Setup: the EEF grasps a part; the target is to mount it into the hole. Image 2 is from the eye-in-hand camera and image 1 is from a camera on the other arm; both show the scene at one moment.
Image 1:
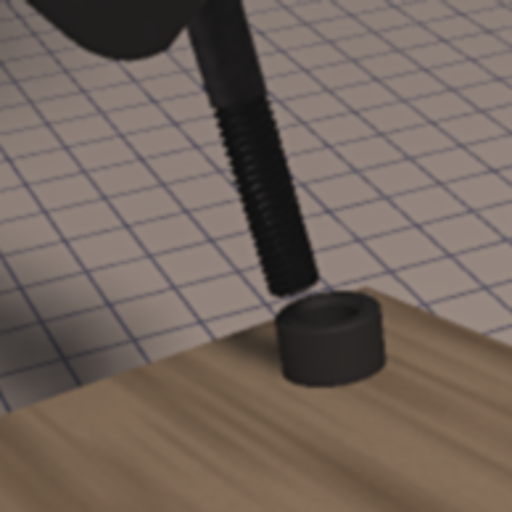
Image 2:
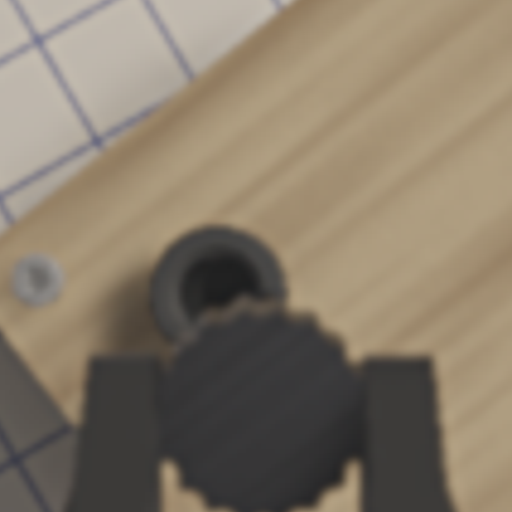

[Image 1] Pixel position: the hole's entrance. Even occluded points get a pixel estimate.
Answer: [327, 309]
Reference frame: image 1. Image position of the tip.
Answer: [294, 285]
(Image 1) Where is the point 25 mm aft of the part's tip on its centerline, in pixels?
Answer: [221, 41]
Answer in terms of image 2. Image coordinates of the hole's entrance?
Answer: [216, 293]
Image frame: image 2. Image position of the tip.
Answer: [261, 324]
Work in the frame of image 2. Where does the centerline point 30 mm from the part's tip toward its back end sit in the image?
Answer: [261, 392]
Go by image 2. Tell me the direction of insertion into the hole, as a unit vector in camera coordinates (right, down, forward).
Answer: [0.06, -0.08, 0.99]
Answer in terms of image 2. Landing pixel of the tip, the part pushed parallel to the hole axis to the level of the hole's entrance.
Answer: [264, 323]
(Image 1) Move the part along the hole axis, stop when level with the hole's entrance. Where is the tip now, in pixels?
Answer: [300, 326]
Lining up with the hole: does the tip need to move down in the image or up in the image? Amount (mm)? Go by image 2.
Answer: Up, 2.6 mm
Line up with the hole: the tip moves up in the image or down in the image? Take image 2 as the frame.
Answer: Up
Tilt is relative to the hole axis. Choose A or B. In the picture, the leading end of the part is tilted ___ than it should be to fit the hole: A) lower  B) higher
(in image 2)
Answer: B
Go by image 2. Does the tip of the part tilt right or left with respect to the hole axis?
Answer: Left
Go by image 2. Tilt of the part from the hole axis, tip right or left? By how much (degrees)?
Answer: Left, 3.6°
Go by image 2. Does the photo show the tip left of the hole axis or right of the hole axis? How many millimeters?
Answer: Right, 4.2 mm
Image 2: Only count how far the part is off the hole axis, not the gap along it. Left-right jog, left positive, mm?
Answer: 4.2 mm
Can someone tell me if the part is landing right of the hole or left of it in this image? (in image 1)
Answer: It's landing left of it.
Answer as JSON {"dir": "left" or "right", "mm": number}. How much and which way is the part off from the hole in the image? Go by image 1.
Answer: {"dir": "left", "mm": 3.2}
